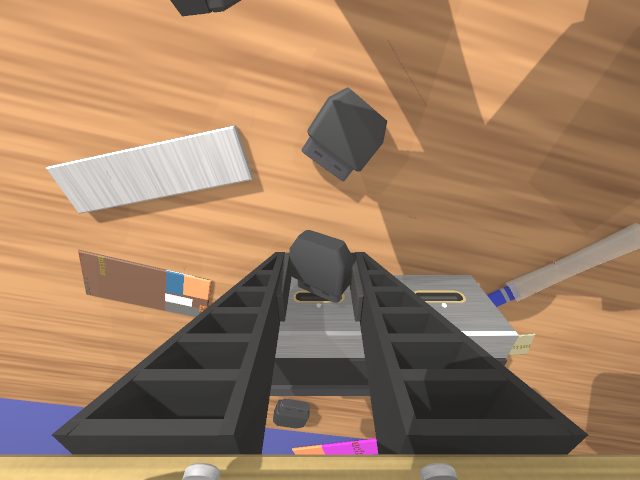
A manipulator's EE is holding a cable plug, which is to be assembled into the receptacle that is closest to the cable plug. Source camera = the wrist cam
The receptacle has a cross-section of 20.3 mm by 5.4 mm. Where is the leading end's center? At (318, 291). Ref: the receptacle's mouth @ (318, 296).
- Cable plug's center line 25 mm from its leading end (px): (321, 240)
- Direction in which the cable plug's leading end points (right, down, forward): [-0.04, 0.85, 0.52]
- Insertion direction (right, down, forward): [0.00, 0.86, 0.51]
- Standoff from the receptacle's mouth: 5.7 mm
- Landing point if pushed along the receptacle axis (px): (319, 301)

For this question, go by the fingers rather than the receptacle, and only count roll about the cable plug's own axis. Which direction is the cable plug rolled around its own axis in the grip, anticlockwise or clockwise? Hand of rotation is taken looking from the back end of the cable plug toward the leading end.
Clockwise

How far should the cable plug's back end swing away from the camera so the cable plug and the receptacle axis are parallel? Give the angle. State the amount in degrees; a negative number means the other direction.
0.9

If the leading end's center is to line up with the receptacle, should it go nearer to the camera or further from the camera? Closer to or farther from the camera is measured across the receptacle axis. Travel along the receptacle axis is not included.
Further

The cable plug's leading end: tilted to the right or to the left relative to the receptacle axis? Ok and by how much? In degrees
Left, 2.0 deg

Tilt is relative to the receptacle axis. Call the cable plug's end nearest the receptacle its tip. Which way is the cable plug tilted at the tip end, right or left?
Left

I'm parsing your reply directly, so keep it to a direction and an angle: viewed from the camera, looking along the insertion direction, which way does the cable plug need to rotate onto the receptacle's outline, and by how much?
counterclockwise 30.5°

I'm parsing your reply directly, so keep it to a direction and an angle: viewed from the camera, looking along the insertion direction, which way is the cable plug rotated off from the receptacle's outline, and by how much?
clockwise 30.5°
